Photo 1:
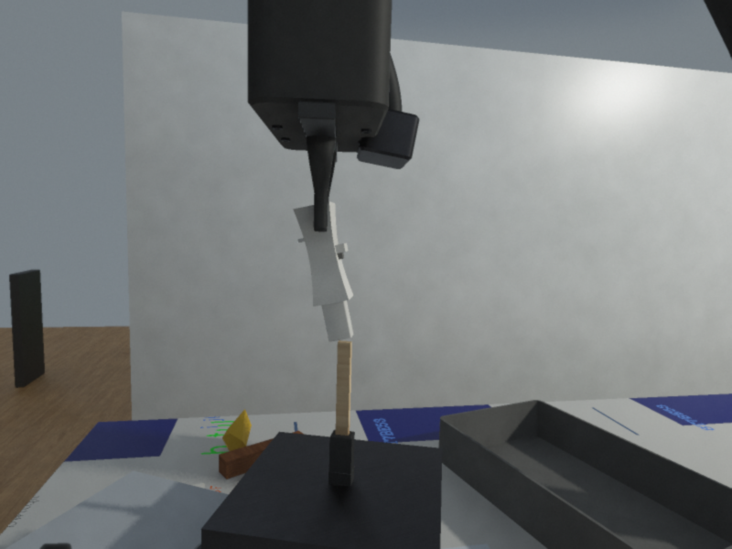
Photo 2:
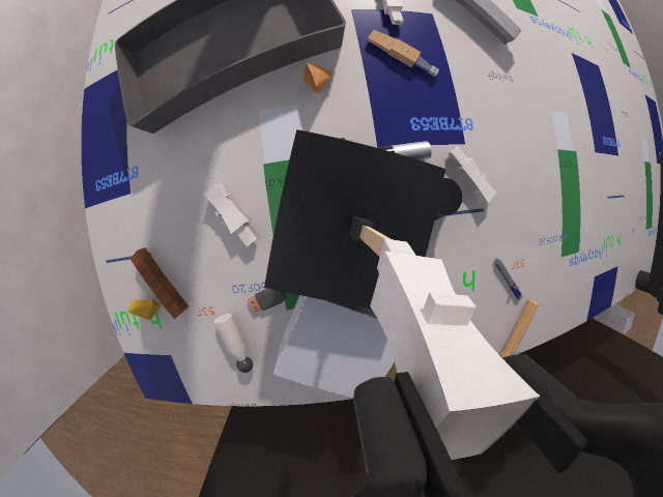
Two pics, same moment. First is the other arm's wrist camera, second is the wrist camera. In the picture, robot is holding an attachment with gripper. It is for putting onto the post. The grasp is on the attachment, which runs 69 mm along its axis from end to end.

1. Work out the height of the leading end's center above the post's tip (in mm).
2.2

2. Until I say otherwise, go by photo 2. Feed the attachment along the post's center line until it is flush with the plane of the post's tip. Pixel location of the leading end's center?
(390, 254)

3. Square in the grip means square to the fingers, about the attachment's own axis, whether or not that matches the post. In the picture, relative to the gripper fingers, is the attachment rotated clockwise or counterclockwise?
It's rotated clockwise.

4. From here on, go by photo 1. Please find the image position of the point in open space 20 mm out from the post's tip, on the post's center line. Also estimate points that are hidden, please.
(345, 303)

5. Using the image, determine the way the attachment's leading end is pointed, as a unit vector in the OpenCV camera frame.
[0.19, 0.98, 0.08]

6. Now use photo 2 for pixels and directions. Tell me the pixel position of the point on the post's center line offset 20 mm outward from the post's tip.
(404, 262)

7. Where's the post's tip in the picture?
(387, 249)

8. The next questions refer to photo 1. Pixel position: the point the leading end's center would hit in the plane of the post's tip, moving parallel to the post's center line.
(341, 342)

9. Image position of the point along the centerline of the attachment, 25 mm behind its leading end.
(331, 291)

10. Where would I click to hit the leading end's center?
(341, 338)

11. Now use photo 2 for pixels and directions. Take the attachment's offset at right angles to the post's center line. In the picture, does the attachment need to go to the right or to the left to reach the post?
It needs to go to the left.

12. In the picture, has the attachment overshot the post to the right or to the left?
It has overshot to the right.

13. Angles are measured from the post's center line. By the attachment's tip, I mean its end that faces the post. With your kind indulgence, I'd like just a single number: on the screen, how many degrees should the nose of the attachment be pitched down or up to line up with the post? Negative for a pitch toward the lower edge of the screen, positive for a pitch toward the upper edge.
-13°

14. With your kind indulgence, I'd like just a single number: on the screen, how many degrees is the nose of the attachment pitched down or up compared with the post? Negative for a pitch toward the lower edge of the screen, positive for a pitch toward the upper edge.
+13°

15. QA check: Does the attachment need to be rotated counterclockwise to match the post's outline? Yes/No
No

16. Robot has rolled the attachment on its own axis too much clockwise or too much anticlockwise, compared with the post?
anticlockwise

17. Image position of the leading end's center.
(392, 255)

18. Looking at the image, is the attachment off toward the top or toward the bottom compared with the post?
It's off toward the bottom of the image.

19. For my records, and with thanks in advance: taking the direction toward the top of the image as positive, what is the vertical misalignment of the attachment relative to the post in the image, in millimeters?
-1.8 mm

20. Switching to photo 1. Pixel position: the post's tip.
(344, 341)

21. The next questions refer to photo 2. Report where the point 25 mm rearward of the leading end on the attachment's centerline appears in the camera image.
(410, 293)

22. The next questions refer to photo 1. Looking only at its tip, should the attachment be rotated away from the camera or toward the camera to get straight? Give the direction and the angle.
Away from the camera, 2°

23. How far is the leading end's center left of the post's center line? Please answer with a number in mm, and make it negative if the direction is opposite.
+1.8

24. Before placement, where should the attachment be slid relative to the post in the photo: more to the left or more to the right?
It should be slid more to the right.
